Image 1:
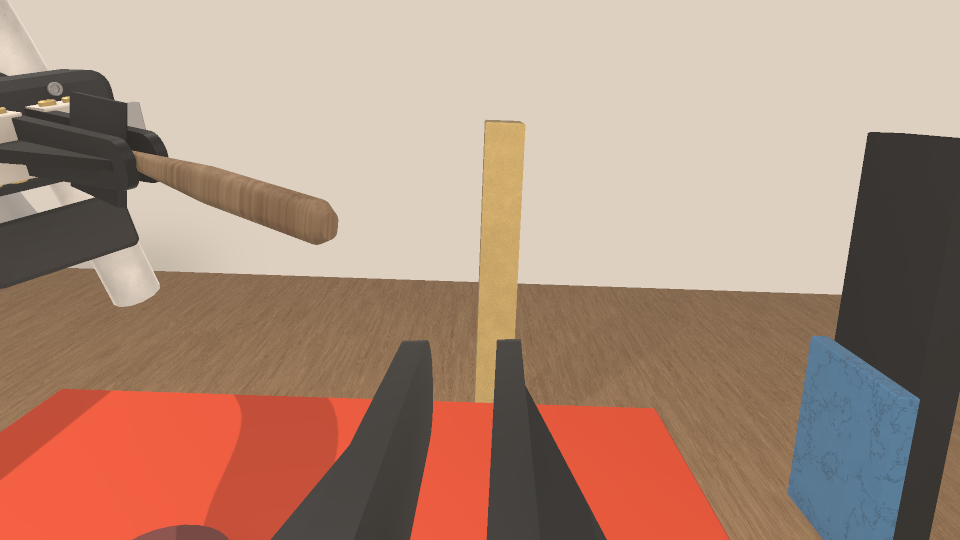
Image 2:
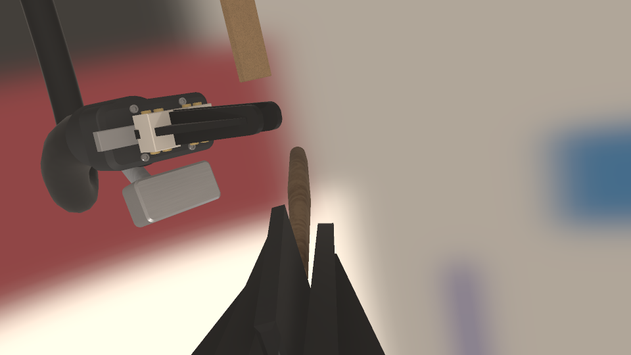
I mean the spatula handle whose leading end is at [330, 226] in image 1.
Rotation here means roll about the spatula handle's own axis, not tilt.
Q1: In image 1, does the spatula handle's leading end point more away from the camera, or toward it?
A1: Toward

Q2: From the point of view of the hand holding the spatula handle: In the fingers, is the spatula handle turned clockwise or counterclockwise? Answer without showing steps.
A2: Counterclockwise
